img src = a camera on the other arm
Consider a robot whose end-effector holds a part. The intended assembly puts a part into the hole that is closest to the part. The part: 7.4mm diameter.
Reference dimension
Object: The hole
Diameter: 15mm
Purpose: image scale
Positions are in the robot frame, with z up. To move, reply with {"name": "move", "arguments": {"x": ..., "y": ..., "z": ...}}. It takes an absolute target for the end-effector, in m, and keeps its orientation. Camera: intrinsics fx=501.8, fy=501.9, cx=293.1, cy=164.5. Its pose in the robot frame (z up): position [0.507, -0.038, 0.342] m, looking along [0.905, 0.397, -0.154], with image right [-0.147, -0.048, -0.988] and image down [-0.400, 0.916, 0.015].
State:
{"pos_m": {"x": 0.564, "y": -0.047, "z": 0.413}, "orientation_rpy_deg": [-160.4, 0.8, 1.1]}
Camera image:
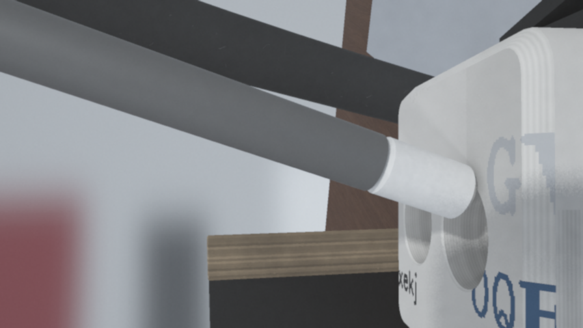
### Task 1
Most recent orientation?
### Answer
[-160.4, 0.8, 1.1]
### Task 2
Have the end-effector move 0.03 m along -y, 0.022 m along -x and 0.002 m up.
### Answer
{"name": "move", "arguments": {"x": 0.542, "y": -0.077, "z": 0.415}}
